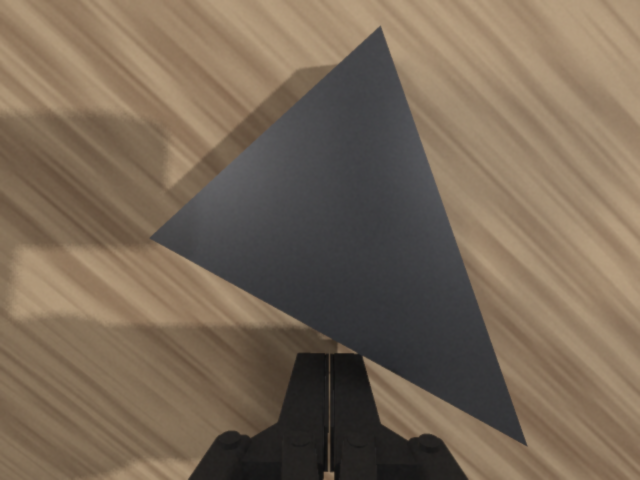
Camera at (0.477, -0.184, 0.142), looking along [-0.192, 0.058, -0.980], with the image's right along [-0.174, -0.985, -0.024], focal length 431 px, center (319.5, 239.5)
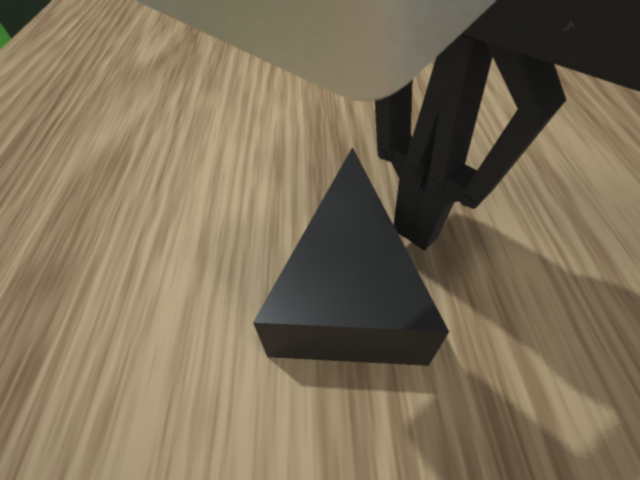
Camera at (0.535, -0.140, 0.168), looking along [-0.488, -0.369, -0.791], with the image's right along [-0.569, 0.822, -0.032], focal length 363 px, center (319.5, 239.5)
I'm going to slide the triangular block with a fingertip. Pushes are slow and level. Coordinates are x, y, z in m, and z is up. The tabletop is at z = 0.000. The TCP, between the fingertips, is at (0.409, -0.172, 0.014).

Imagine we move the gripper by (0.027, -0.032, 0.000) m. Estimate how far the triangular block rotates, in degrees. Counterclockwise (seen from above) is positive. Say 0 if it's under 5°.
32

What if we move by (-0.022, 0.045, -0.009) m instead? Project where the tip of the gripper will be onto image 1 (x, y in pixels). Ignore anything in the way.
(217, 431)
